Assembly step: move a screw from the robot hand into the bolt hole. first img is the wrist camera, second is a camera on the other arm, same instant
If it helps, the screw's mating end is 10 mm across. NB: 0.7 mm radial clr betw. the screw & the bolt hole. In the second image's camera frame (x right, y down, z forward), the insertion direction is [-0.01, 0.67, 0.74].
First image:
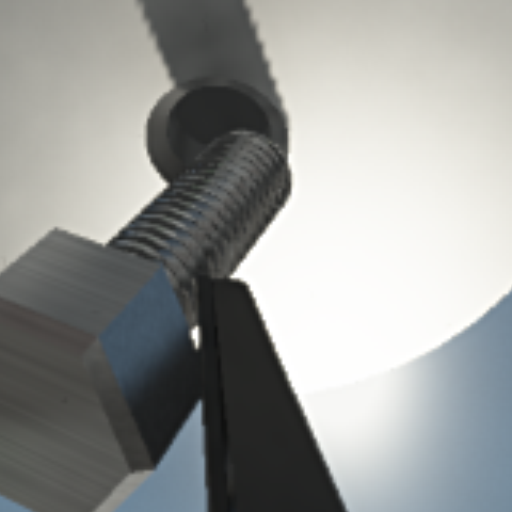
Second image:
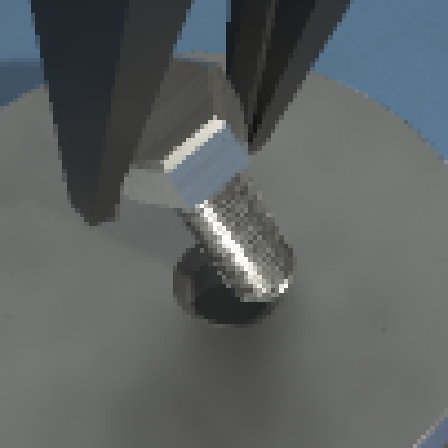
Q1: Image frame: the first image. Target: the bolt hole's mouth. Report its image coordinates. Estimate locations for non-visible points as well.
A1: (216, 142)
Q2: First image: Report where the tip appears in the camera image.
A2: (249, 172)
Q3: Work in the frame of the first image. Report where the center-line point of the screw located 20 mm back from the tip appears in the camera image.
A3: (163, 269)
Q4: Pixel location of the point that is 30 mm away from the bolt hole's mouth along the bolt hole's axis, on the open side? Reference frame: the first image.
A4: (180, 352)
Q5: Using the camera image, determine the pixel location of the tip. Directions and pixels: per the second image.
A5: (262, 271)
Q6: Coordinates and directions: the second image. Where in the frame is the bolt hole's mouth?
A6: (229, 281)
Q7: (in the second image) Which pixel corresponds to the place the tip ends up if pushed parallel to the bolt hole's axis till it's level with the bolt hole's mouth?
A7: (262, 278)
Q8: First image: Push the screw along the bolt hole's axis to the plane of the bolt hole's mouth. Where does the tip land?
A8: (250, 164)
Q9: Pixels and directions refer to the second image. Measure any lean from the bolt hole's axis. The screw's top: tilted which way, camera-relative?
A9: Toward the camera.
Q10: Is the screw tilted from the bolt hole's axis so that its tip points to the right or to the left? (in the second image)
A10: Right
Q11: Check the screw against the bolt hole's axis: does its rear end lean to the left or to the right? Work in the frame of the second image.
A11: Left
